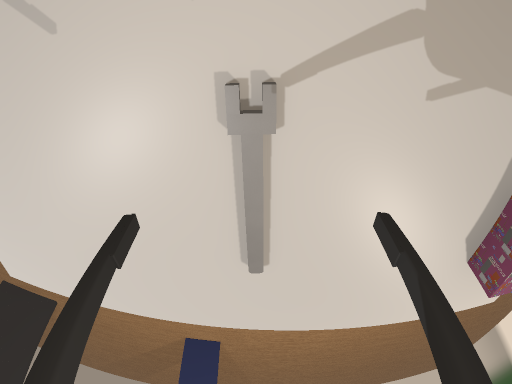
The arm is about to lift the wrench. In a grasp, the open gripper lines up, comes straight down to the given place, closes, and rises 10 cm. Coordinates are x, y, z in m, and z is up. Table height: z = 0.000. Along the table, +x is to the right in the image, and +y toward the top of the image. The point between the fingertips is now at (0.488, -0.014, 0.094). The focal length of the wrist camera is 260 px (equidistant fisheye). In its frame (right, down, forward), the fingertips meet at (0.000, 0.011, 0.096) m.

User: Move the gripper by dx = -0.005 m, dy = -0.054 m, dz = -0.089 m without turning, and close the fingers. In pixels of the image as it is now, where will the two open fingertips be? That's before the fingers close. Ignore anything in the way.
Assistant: (190, 201) and (310, 201)

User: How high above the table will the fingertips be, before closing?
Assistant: 0.005 m

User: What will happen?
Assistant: It's held firmly, and lifts cleanly.
